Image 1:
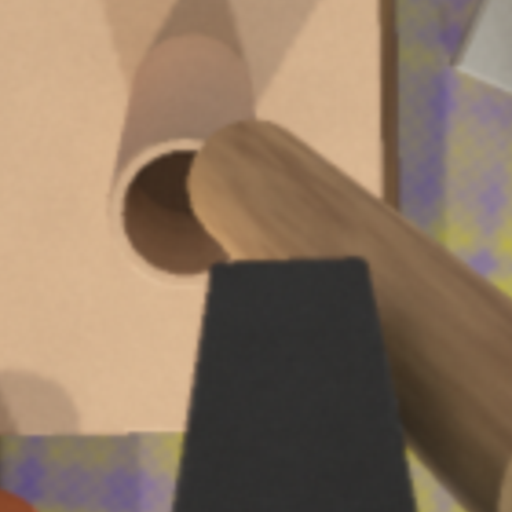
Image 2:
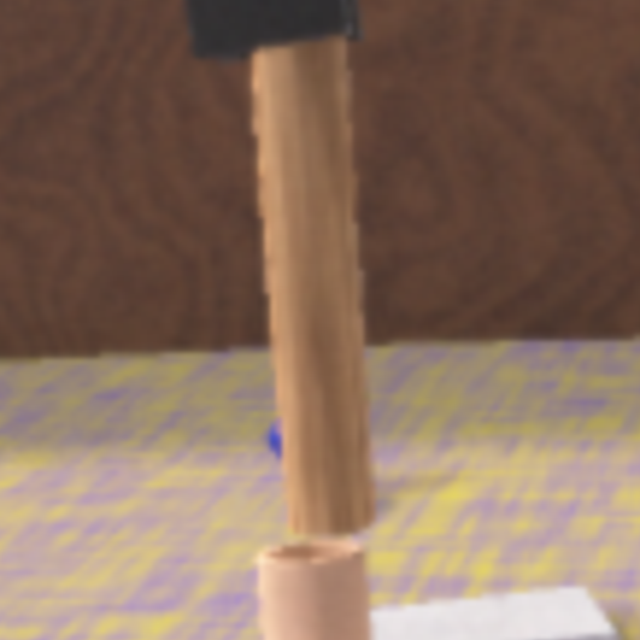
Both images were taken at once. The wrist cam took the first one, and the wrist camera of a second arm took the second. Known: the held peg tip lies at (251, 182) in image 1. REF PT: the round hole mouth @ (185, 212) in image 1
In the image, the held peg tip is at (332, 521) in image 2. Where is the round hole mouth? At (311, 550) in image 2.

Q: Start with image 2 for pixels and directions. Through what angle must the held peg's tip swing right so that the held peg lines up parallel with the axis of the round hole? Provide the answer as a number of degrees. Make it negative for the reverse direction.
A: -1
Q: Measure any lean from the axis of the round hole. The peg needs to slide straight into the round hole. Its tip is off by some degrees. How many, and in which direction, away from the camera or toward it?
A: 11 degrees, away from the camera.
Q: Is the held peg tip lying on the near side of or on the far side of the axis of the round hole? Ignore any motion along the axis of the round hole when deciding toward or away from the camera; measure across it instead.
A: Near side
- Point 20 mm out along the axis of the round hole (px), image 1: (182, 267)
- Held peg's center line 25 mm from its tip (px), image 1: (320, 245)
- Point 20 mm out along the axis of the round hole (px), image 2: (299, 390)
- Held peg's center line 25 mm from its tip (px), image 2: (317, 323)
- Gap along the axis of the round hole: 5 mm
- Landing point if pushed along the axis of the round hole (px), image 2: (335, 557)
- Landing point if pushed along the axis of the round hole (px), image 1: (250, 172)
